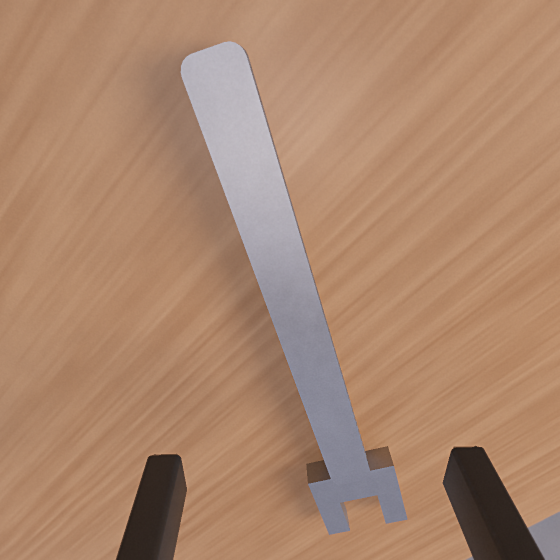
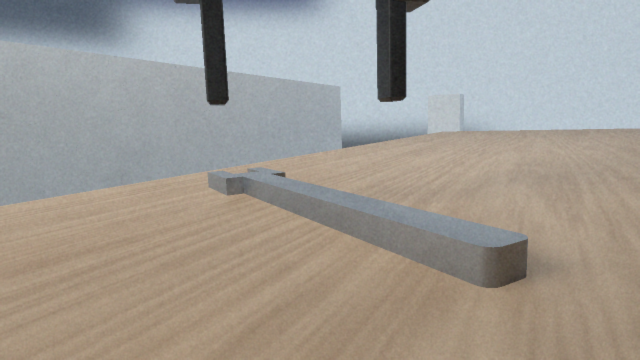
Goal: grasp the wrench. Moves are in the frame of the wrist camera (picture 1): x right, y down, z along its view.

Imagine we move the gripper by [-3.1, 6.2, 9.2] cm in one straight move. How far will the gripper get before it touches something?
About 8.7 cm

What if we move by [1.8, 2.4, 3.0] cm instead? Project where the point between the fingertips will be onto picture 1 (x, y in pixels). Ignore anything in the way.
[357, 493]
